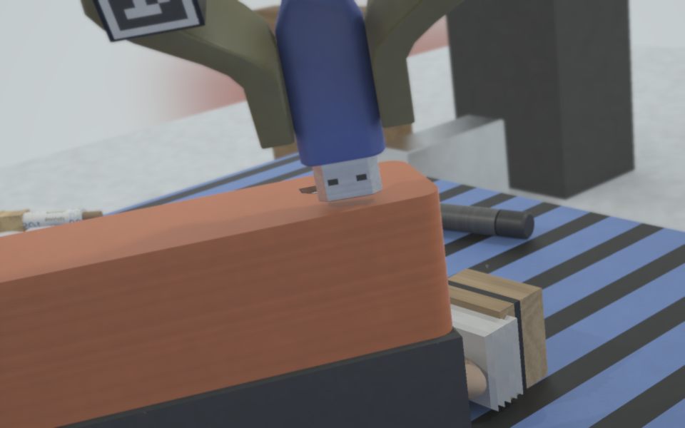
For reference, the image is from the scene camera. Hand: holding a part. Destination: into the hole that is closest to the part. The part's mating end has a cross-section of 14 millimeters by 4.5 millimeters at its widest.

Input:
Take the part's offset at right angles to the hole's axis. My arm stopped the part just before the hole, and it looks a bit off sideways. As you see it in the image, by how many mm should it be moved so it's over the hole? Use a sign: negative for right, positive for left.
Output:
+3.5 mm
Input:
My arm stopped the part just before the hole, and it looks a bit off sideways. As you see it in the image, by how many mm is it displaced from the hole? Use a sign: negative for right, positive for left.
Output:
-3.5 mm
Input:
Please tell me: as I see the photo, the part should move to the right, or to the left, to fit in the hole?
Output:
To the left
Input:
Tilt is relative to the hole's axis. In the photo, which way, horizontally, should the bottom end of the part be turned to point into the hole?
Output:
Left
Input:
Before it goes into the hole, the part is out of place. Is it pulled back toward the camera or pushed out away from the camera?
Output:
Pulled back
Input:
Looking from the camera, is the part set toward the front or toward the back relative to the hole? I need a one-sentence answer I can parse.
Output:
It is set toward the front.
